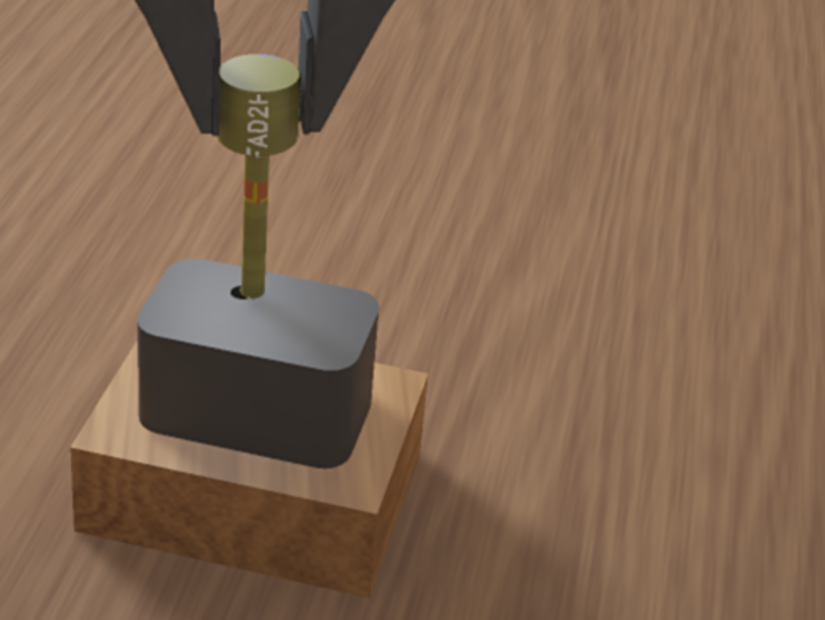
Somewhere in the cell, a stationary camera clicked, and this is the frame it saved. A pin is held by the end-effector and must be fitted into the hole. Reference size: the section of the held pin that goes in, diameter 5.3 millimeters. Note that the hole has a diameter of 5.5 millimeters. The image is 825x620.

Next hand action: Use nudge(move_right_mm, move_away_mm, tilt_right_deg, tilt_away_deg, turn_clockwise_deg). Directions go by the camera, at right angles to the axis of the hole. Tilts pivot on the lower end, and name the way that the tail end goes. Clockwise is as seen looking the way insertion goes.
nudge(-2.3, 1.6, 0, 0, 0)
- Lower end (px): (252, 292)
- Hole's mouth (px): (242, 292)
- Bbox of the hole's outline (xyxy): [230, 285, 254, 299]
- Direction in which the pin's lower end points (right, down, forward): [-0.07, 0.85, 0.53]
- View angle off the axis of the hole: 54.5 deg
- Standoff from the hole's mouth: 1.2 mm
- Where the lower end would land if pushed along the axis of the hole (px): (252, 296)
